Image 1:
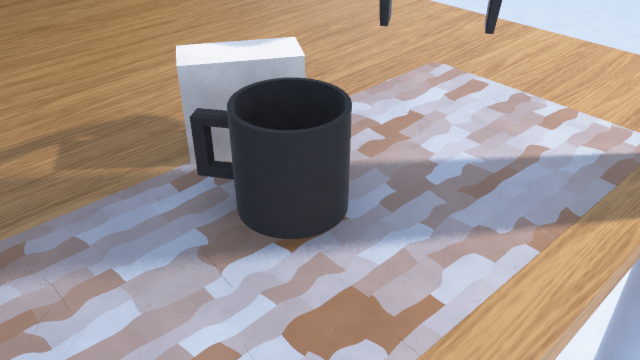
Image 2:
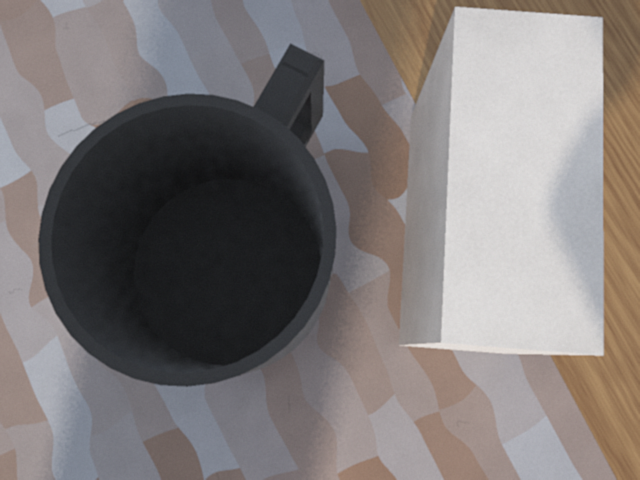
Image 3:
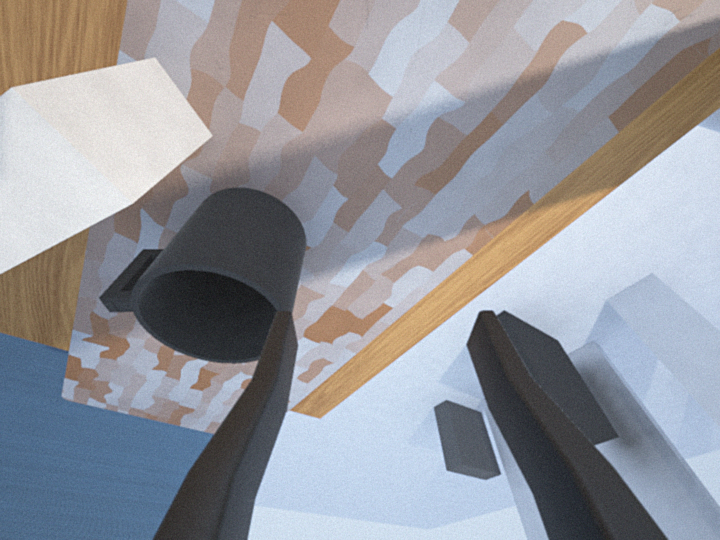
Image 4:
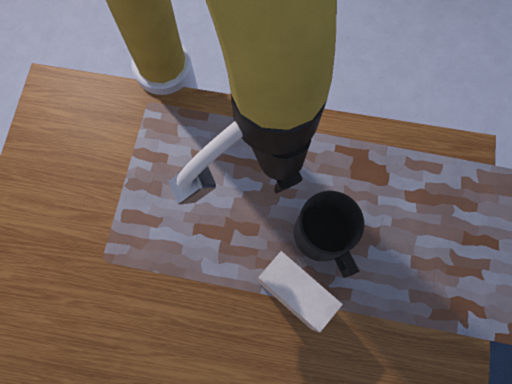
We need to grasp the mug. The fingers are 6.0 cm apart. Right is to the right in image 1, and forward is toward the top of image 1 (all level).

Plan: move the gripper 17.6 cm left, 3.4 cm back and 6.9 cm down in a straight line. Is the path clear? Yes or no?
No
